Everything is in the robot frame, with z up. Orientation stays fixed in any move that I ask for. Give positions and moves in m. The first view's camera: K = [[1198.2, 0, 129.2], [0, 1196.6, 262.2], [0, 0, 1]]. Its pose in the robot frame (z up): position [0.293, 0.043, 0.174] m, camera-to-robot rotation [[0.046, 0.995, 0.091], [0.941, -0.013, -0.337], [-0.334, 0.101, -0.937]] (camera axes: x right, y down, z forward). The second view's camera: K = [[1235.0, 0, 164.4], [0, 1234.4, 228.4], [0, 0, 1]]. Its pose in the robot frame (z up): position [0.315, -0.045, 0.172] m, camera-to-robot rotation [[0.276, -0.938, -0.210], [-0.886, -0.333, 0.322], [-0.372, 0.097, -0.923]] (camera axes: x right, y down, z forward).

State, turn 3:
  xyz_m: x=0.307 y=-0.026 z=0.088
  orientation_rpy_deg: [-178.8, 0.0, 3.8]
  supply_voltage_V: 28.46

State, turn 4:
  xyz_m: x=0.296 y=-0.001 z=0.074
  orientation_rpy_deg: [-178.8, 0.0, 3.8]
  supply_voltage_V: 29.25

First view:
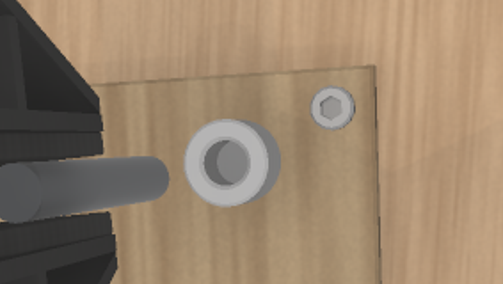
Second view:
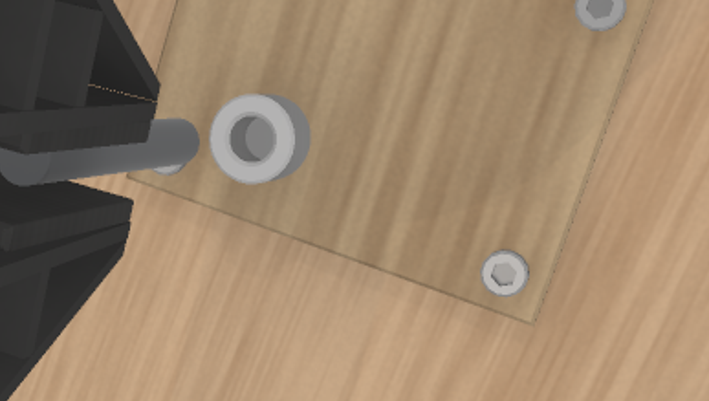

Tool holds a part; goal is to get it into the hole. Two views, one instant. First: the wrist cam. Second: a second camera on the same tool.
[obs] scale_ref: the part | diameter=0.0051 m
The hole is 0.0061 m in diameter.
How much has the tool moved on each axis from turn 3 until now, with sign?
x=-0.011 y=0.025 z=-0.014
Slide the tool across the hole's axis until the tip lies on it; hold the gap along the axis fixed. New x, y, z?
x=0.295 y=0.000 z=0.074
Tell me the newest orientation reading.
[-178.8, 0.0, 3.8]
